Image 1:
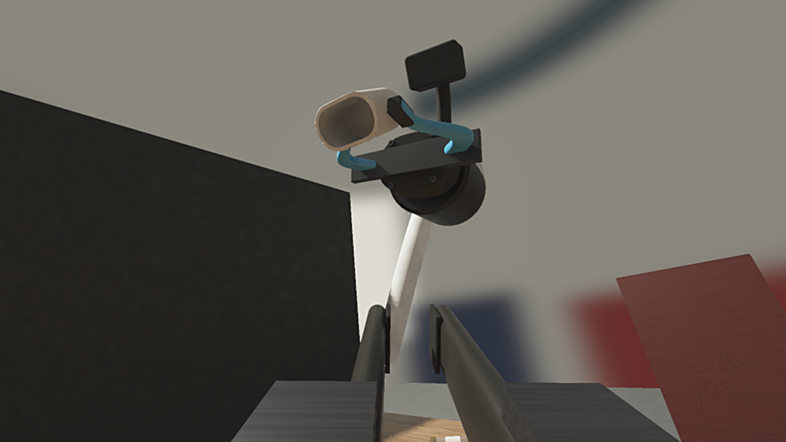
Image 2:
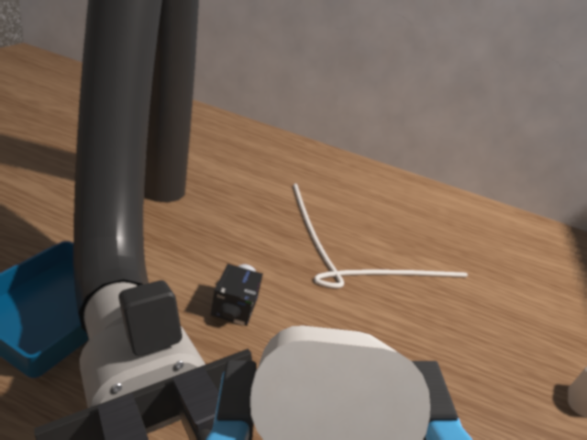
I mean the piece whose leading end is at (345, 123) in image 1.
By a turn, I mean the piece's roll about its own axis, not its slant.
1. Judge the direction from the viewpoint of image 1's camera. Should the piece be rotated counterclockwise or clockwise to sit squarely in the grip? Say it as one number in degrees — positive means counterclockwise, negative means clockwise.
-6
